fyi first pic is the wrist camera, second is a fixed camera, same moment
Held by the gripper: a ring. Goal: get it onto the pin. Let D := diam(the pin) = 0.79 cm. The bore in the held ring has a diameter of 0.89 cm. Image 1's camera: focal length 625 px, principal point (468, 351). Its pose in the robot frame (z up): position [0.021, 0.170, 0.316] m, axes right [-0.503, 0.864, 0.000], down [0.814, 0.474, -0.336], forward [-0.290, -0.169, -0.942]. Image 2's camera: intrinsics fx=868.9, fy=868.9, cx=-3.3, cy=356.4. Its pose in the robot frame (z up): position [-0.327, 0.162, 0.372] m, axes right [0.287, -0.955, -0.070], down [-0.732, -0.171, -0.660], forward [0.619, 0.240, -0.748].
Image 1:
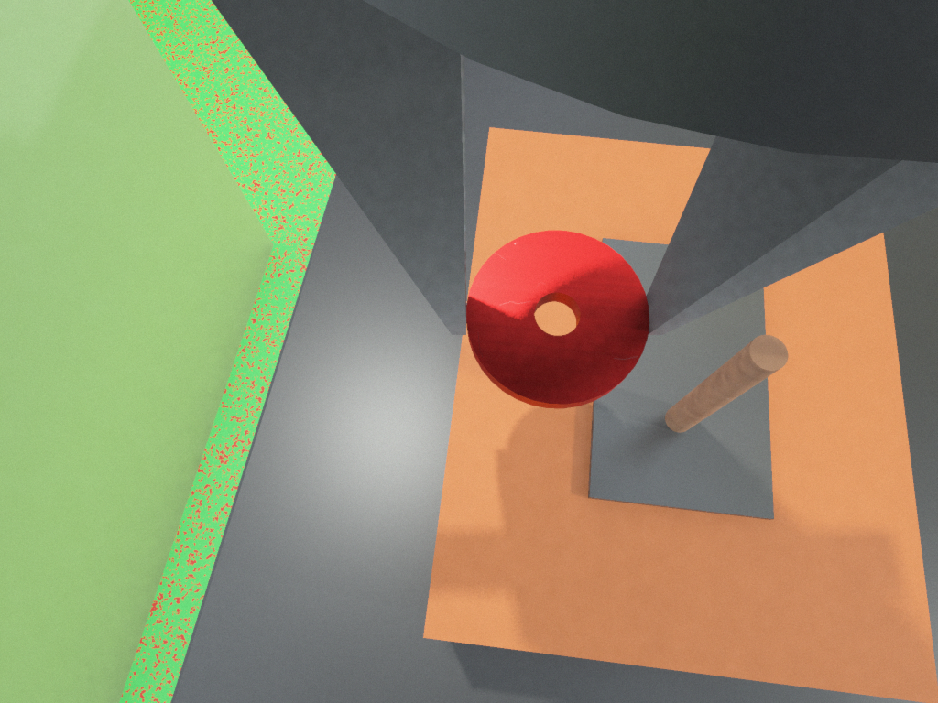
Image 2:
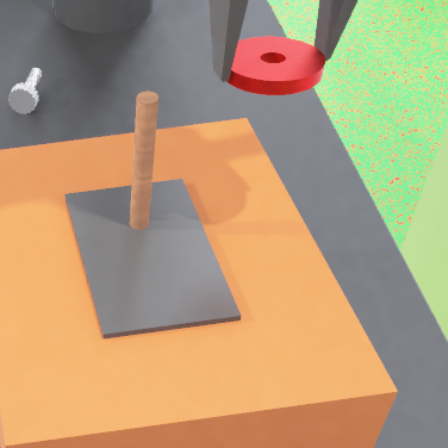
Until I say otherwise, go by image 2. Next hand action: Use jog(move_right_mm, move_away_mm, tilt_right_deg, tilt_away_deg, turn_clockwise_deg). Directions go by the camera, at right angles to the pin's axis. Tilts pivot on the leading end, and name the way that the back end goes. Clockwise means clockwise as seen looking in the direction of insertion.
jog(-42.2, -15.1, 1, -5, 0)
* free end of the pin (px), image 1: (768, 352)
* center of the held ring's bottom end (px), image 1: (554, 322)
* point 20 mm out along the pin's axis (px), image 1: (820, 314)
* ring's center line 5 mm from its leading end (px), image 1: (557, 314)
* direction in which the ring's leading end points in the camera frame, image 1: [0.03, 0.26, 0.97]
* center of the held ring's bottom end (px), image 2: (270, 72)
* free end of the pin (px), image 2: (147, 97)
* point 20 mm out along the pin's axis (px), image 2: (151, 46)
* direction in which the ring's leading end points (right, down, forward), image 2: [0.06, 0.72, 0.69]
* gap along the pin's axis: 3.8 mm
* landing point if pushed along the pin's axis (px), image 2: (268, 81)
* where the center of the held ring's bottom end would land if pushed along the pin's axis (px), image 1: (552, 329)
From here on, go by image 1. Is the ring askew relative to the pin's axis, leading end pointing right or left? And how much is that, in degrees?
1 deg right
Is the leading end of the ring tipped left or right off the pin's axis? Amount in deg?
1 deg right
